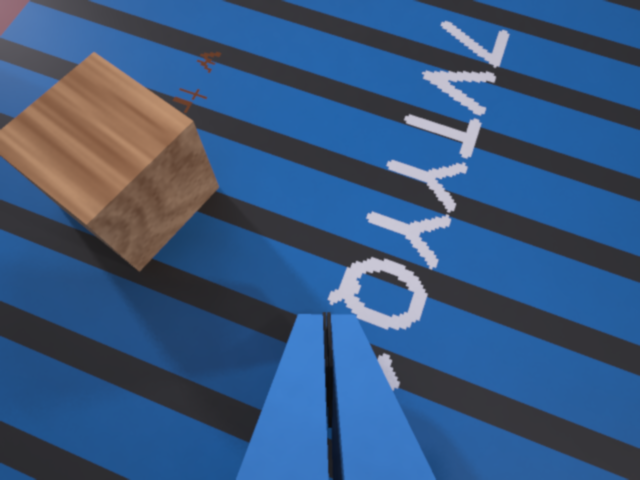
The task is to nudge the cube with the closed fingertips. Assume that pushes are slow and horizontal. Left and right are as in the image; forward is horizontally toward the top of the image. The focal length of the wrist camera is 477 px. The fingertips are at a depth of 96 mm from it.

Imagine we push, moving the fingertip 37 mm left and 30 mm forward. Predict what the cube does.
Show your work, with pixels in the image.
The push goes from (326, 338) to (159, 205).
In the image, it goes mostly left.
The center of mass is at (118, 167). Projected to the push's height, it's at (128, 181).
The push's line passes through the center of mass.
Pushing left, through the center of mass, slides it with almost no turn.
Answer: It slides along with almost no turn.
